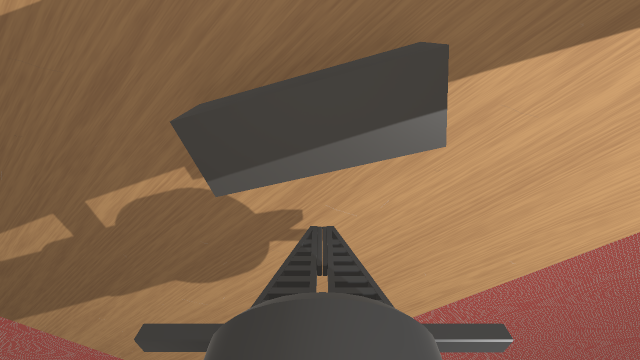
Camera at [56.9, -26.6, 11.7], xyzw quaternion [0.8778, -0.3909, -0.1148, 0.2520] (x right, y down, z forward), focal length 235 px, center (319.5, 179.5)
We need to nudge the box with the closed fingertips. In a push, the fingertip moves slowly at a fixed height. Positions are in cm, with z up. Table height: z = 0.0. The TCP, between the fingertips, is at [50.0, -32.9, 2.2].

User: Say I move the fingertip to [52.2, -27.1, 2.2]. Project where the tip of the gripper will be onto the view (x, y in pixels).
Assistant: [256, 138]

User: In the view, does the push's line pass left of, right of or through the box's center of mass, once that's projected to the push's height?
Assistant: Left of it

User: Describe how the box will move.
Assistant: It slides, and turns clockwise by about 25° (seen from above).

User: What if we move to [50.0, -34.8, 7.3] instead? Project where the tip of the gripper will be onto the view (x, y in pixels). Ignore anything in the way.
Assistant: [356, 344]

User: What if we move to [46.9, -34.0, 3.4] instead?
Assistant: [301, 283]

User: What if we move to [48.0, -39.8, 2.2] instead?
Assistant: [376, 295]

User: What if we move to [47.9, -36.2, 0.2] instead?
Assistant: [336, 249]

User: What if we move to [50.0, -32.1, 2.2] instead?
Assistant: [310, 223]
